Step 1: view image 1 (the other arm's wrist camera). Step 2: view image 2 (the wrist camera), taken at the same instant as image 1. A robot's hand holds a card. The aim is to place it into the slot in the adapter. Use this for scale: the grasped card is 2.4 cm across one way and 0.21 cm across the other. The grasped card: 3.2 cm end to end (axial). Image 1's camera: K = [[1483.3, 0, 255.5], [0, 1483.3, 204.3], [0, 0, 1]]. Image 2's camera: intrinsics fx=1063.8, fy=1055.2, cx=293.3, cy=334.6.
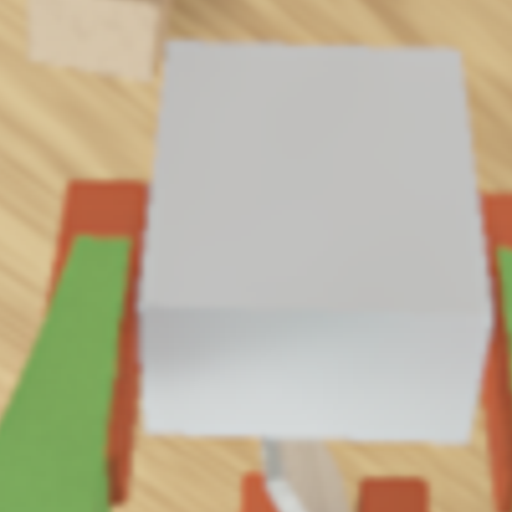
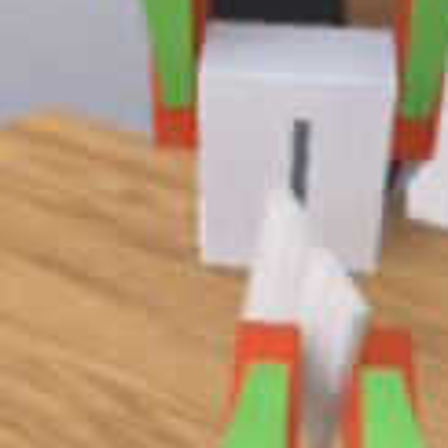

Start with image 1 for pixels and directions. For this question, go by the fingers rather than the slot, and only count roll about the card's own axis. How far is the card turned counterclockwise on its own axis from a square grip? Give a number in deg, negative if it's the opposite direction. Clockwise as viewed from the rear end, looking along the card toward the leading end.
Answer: -8
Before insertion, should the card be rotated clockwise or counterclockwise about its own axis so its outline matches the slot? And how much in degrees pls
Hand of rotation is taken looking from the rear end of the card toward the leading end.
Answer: counterclockwise, 9°
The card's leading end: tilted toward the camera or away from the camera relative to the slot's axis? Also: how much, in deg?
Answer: 0°
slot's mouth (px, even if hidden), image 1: (315, 287)
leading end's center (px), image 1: (261, 397)
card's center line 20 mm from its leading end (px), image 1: (319, 499)
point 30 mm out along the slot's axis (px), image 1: (302, 463)
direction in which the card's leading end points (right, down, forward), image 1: [-0.34, -0.69, -0.64]
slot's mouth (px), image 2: (298, 187)
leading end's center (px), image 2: (261, 249)
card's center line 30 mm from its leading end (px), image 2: (336, 377)
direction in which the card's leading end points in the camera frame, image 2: [-0.34, -0.61, 0.72]
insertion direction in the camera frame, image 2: [0.03, -0.64, 0.76]
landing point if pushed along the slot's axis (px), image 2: (267, 185)
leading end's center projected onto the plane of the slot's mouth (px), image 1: (266, 286)
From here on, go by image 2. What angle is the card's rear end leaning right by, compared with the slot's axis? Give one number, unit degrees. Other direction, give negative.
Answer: 21
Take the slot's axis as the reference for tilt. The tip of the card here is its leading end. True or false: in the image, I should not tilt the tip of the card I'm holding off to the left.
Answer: True
